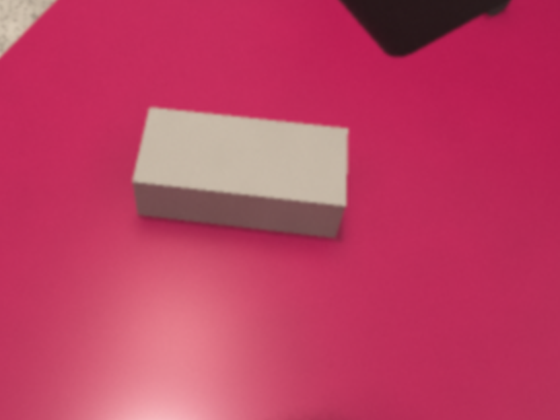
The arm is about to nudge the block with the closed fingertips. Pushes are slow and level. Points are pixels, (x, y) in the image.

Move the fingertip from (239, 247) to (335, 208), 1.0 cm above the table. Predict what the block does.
It slides, and turns counterclockwise by about 10° (seen from above).
